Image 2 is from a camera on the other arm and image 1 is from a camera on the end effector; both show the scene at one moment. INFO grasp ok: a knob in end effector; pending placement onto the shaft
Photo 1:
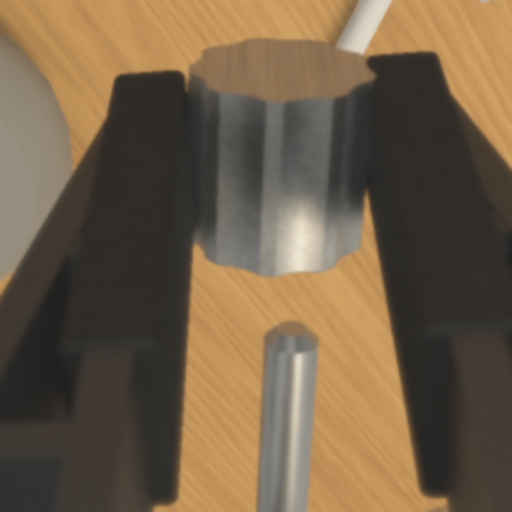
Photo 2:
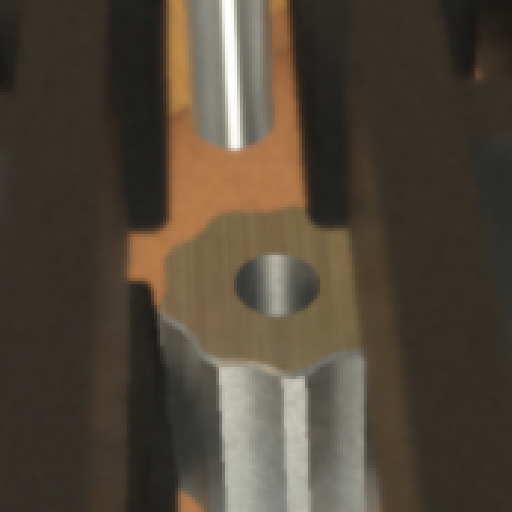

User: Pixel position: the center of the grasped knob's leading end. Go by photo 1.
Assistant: (273, 236)
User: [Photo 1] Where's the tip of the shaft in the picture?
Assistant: (291, 328)
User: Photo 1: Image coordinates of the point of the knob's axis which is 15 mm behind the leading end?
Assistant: (281, 75)
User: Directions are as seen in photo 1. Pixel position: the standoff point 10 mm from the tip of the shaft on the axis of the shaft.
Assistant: (297, 232)
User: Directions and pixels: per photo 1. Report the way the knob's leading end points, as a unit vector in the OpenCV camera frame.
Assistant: [0.02, 0.88, 0.47]
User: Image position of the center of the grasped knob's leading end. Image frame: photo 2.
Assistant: (276, 284)
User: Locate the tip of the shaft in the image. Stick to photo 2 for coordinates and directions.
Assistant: (233, 134)
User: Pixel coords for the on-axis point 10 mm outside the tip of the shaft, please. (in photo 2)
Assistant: (239, 254)
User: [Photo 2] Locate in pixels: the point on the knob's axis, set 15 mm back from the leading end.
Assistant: (282, 448)
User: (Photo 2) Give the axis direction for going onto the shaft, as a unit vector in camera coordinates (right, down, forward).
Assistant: [-0.11, -0.85, -0.52]
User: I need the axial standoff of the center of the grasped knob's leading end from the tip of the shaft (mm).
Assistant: 11 mm
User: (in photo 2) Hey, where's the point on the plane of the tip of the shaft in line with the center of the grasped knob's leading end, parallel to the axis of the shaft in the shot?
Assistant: (271, 155)
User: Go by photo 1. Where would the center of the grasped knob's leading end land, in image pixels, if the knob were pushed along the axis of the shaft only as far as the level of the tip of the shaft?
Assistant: (268, 339)
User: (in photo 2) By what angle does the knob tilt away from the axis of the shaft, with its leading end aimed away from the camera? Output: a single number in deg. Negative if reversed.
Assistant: 0
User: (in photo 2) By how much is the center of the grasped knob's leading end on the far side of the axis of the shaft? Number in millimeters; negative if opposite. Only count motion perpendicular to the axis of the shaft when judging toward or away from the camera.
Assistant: -2
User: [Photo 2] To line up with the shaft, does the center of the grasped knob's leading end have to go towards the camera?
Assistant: no
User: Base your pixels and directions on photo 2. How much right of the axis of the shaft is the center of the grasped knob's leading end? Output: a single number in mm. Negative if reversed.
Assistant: 2
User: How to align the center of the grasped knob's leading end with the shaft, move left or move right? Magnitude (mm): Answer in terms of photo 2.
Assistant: left, 2 mm
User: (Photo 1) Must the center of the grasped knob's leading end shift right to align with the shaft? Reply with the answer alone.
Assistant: yes
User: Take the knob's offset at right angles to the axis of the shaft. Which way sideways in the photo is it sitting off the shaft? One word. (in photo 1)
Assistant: left
